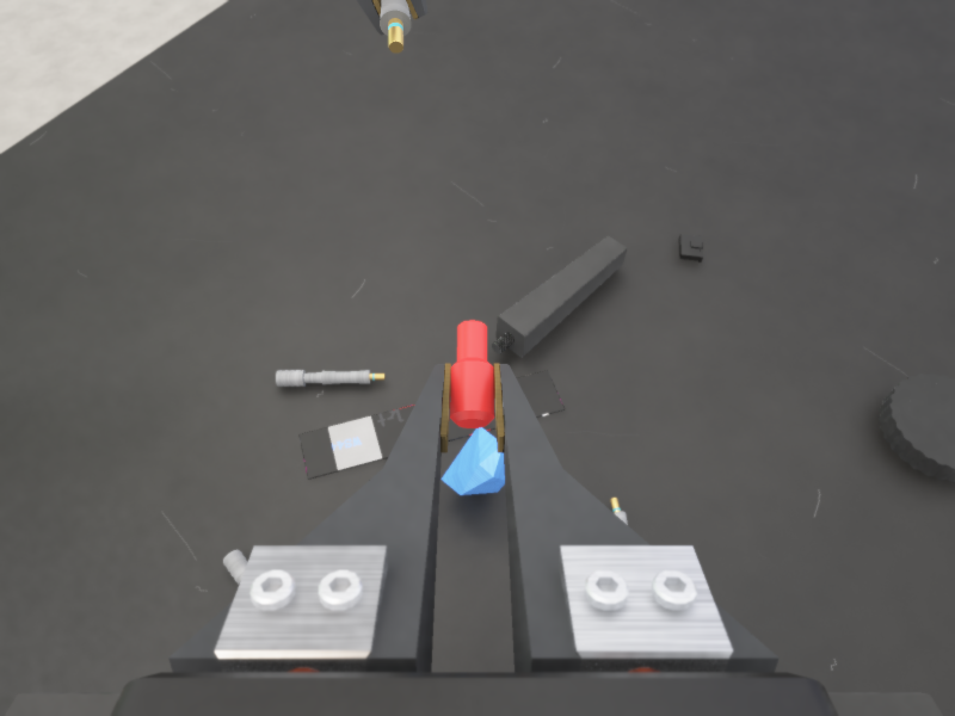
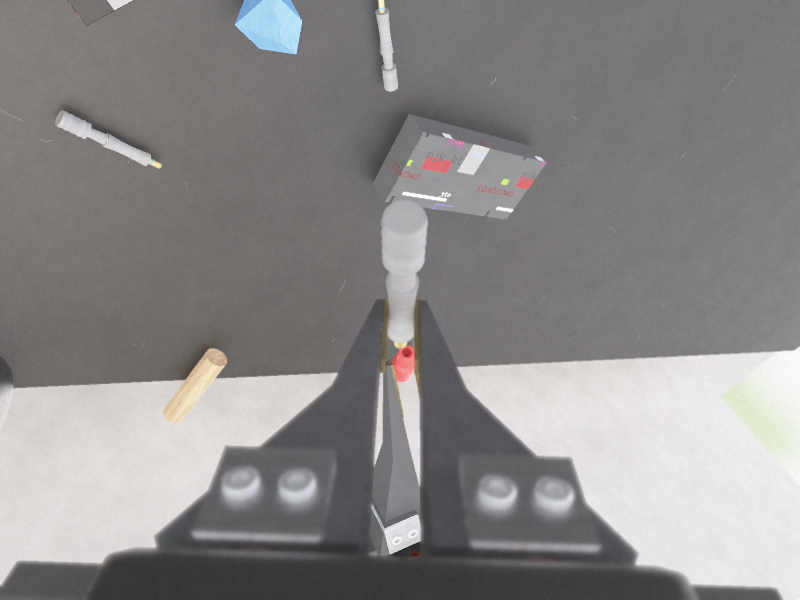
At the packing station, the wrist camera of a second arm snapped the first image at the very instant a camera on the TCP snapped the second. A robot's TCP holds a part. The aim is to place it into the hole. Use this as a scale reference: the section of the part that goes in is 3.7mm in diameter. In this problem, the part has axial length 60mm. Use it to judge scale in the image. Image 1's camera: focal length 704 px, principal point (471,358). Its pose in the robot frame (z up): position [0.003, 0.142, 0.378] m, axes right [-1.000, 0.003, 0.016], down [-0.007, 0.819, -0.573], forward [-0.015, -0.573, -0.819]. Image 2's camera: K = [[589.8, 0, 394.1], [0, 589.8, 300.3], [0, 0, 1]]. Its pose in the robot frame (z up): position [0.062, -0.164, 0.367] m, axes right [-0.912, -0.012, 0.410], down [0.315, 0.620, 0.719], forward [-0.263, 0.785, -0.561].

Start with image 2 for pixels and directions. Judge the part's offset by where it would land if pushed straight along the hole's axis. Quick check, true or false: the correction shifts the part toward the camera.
False

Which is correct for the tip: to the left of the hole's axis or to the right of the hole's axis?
Left

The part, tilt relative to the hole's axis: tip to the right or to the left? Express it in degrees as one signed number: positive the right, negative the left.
+5
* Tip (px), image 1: (396,47)
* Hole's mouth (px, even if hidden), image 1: (472,326)
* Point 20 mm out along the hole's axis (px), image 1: (472,253)
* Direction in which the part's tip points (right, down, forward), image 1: [0.07, 0.89, -0.45]
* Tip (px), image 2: (400,342)
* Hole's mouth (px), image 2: (406,352)
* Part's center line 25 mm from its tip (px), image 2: (401,301)
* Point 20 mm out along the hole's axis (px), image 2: (412,332)
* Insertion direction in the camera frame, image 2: [-0.10, 0.46, 0.88]
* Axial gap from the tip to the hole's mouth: 67.2 mm
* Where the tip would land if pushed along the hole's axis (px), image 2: (382,410)
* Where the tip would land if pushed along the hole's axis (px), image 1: (382,286)
